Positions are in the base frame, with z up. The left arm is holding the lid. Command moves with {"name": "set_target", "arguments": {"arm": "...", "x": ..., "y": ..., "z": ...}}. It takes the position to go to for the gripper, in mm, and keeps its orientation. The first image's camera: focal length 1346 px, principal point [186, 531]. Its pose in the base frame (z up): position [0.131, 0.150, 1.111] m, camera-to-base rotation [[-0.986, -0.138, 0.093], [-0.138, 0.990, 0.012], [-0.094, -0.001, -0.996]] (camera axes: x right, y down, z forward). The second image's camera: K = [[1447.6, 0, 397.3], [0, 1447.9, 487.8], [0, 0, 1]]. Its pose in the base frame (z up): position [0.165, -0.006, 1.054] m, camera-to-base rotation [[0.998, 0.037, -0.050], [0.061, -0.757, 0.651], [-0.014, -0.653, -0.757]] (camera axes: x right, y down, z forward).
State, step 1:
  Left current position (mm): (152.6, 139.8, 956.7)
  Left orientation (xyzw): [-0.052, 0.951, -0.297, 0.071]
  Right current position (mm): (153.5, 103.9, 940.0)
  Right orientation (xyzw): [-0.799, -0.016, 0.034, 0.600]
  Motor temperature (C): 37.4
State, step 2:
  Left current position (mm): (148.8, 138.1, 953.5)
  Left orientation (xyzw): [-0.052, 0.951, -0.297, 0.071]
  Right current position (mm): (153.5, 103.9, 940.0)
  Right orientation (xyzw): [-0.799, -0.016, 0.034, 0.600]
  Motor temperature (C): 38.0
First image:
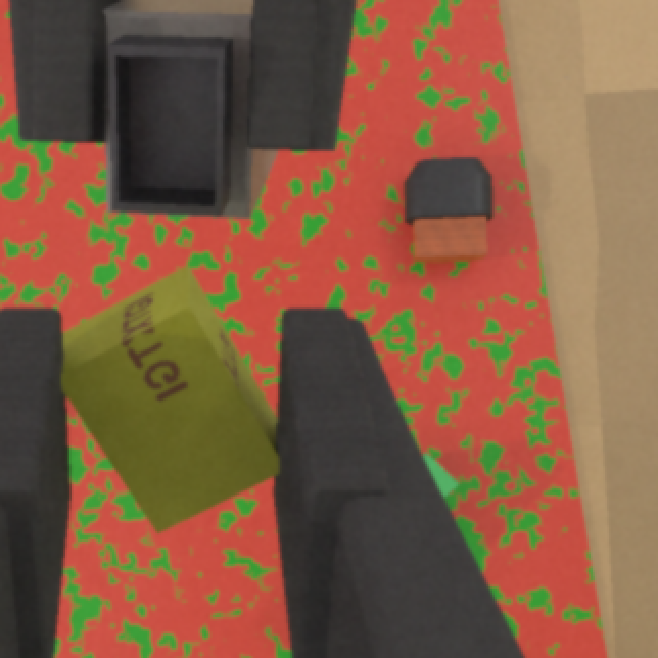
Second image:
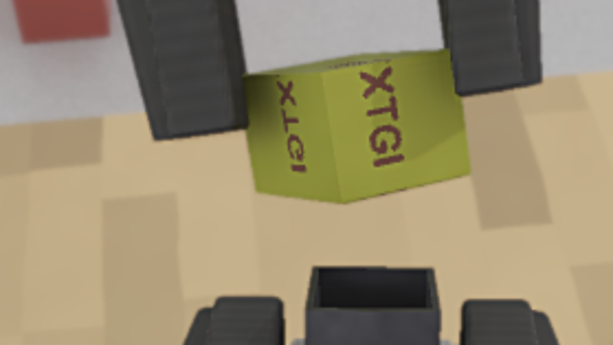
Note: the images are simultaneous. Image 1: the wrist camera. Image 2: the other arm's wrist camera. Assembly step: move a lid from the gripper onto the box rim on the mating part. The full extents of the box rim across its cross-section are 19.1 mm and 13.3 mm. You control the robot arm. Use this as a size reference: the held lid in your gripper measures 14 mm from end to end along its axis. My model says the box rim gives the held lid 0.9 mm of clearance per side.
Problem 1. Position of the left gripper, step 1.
(152.6, 139.8, 956.7)

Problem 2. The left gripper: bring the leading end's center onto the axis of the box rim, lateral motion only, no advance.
{"name": "set_target", "arguments": {"arm": "left", "x": 152.5, "y": 113.4, "z": 966.3}}

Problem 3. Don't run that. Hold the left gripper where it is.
{"name": "set_target", "arguments": {"arm": "left", "x": 148.8, "y": 138.1, "z": 953.5}}
